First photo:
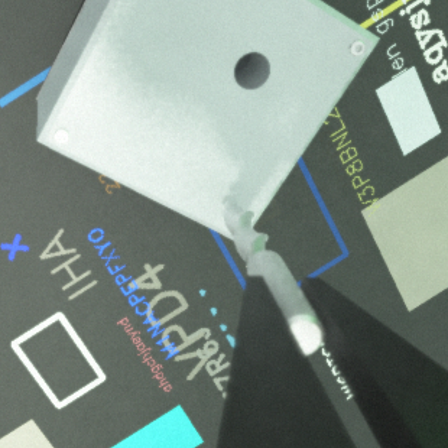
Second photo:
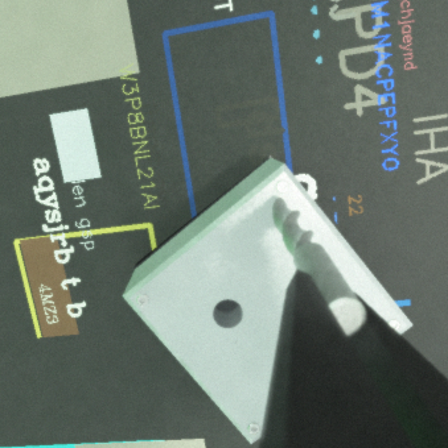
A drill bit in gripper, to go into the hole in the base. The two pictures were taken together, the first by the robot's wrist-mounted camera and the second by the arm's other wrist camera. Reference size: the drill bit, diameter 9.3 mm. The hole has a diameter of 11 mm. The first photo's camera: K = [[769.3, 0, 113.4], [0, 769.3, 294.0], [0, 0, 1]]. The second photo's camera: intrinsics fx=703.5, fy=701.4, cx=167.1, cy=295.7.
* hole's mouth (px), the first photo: (252, 71)
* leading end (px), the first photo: (235, 211)
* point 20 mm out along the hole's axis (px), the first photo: (269, 87)
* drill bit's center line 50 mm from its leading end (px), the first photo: (263, 263)
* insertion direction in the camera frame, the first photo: [-0.08, -0.47, 0.88]
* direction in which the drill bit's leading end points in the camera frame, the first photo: [0.01, -0.37, 0.93]
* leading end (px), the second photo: (282, 209)
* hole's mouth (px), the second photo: (227, 313)
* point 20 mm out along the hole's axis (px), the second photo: (230, 329)
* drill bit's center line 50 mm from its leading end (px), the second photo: (308, 254)
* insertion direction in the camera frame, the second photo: [0.05, -0.23, 0.97]
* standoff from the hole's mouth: 4.7 mm
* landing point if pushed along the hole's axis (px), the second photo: (280, 207)
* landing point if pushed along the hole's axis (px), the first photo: (232, 205)
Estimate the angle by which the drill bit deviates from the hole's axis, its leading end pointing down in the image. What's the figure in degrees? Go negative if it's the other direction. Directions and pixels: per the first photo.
7
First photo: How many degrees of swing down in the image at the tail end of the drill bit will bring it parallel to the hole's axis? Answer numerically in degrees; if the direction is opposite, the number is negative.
7
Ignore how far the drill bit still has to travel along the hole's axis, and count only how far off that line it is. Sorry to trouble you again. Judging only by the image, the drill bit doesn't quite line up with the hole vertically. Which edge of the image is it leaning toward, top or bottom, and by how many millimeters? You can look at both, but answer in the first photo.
Bottom, 42.4 mm
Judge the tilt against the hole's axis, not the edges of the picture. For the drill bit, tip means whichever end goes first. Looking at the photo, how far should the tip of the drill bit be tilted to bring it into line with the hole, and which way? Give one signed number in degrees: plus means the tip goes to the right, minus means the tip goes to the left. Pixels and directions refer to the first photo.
-5°
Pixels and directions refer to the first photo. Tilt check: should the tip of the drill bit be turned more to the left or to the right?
left
